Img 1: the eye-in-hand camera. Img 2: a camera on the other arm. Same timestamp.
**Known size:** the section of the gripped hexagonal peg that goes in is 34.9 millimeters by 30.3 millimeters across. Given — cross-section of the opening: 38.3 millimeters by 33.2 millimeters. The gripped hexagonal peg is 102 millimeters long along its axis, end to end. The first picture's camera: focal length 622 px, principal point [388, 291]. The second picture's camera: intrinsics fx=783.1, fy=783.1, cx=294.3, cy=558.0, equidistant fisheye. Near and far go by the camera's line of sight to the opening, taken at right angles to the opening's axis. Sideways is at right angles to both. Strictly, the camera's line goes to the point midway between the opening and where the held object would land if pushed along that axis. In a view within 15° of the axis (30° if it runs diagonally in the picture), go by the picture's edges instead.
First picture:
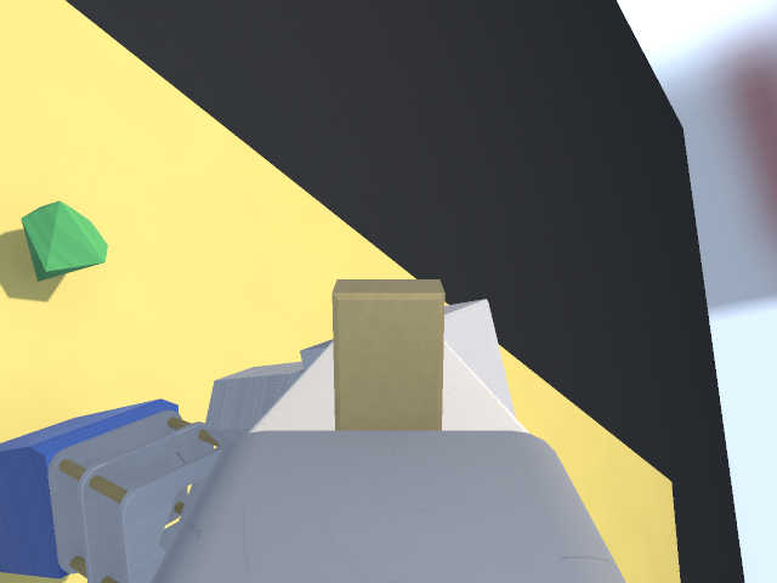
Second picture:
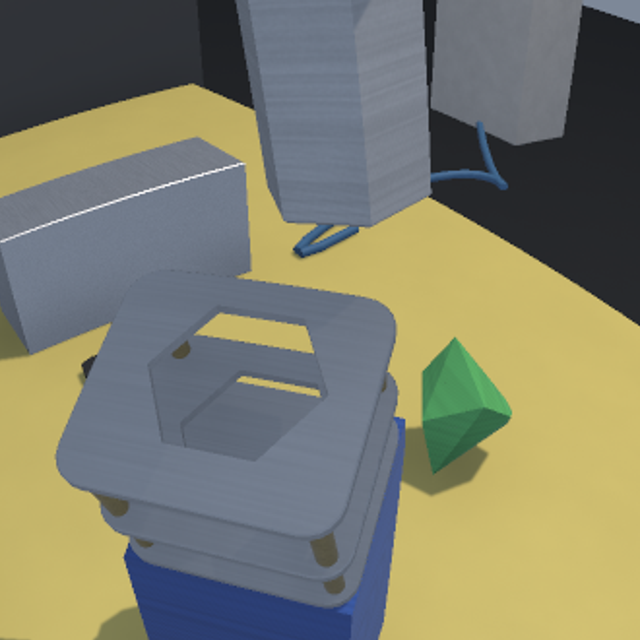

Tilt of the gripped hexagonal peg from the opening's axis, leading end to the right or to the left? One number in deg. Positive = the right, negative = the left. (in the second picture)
-3

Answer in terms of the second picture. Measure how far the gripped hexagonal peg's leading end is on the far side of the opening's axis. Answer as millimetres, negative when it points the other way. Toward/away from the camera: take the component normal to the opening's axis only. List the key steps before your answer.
The second picture: leading end at [347, 193], opening at [234, 378]
The first picture: leading end at [242, 412], opening at [201, 519]
Let g be the gap along the axis, d the offset away from the second picture's camera, and s the offset to the right in the second picture
s ≈ 30.0 mm
In the second picture it looks 28.7 mm out along the axis: 0.56 g + 0.82 d - 0.14 s = 28.7
In the first picture it looks -6.5 mm out along the axis: 0.73 g - 0.65 d + 0.22 s = -6.5
Solving: g = 11.1 mm, d = 32.6 mm
So: 32.6

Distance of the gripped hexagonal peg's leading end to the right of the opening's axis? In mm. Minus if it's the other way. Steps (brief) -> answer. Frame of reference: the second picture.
Leading end at [347, 193], opening at [234, 378]
Gap along the axis ≈ 11.3 mm
Pushed straight in, it lands at [351, 228]
Its miss has a component of 145.8 px to the right
Scale that way ≈ 4.86 px/mm
Offset = 145.8 / 4.86 = 30.0 mm
So: 30.0

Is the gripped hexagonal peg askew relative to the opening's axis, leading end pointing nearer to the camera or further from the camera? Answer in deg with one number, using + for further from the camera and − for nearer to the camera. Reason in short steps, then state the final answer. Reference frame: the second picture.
If it were straight, the gripped hexagonal peg would be seen about 45° from end-on
It's seen about 63° from end-on
Its back end leans 63 - 45 = 18° further from the camera, so its leading end points nearer to the camera
So: -18
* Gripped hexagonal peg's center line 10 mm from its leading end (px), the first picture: [258, 412]
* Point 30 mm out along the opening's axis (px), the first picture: [256, 547]
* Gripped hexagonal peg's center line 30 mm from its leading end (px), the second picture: [333, 58]
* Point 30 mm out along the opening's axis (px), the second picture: [199, 284]
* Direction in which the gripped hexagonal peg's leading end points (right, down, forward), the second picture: [0.12, 0.59, 0.79]
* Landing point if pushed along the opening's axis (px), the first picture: [222, 405]

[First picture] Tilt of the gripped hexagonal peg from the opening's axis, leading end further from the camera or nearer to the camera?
Further

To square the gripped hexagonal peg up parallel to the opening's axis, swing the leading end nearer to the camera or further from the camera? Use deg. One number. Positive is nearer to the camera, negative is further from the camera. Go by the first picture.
15
